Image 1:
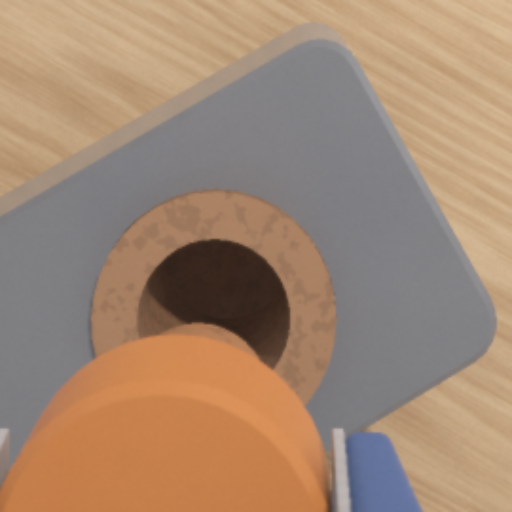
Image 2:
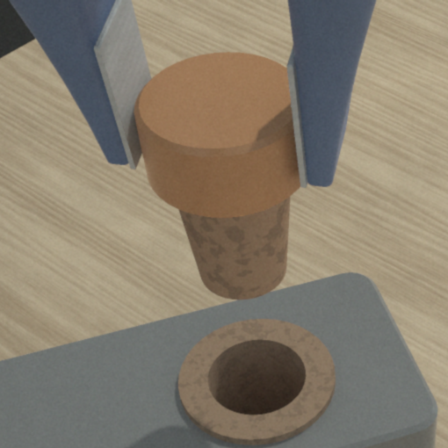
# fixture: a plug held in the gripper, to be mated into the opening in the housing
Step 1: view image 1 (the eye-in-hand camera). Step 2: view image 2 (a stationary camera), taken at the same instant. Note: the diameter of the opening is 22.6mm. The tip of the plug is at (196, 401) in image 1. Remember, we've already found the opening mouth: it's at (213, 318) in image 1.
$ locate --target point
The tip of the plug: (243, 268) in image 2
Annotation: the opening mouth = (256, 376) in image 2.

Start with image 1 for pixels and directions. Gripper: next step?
It's lined up and straight, so push it straight in.
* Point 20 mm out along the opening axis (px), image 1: (204, 362)
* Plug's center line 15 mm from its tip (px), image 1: (185, 449)
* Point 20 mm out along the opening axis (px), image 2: (249, 317)
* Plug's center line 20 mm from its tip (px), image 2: (233, 194)
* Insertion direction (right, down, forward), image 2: [0.01, 0.67, 0.75]
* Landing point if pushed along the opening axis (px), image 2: (257, 376)
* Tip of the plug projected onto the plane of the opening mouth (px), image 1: (213, 318)
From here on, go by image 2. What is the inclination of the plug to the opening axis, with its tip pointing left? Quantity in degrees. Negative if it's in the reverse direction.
-0.3
